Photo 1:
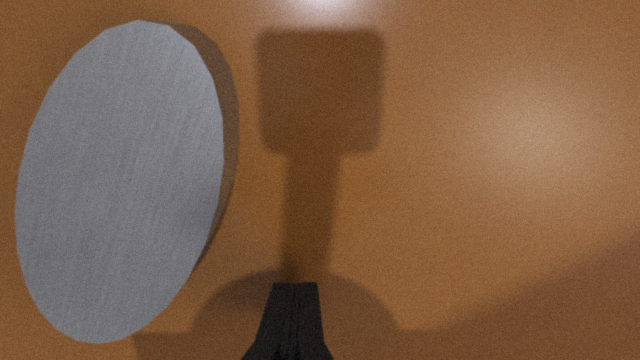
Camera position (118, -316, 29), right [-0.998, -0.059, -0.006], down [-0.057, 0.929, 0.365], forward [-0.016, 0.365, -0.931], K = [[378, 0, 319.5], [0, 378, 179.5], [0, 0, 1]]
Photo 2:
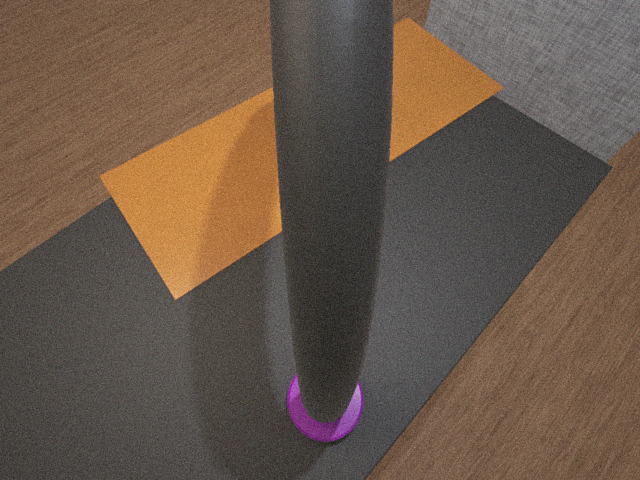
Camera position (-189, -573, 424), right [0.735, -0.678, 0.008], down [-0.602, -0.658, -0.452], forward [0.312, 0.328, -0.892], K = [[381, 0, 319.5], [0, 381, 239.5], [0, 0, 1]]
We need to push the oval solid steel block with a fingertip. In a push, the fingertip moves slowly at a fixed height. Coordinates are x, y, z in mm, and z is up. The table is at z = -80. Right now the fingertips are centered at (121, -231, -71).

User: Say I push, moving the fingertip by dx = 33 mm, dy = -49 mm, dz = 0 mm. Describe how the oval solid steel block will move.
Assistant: It slides, and turns counterclockwise by about 30° (seen from above).

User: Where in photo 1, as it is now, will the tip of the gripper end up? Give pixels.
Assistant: (184, 163)

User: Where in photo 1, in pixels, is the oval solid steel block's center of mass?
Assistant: (132, 194)
